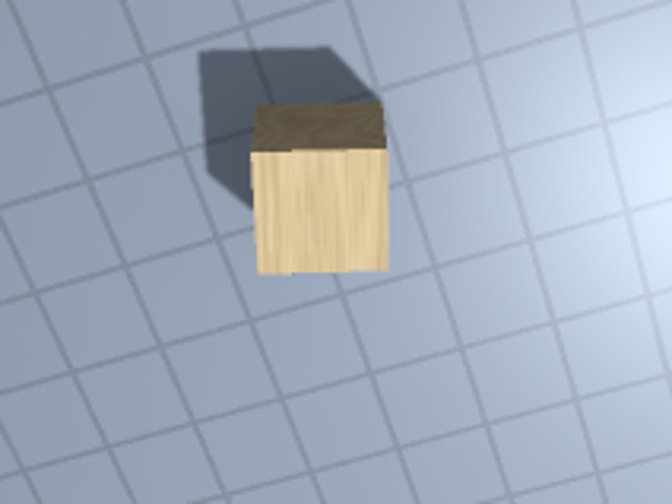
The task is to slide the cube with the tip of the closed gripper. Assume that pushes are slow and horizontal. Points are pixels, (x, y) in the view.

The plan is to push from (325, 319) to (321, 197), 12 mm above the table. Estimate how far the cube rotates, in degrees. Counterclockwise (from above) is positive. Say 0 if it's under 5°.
0
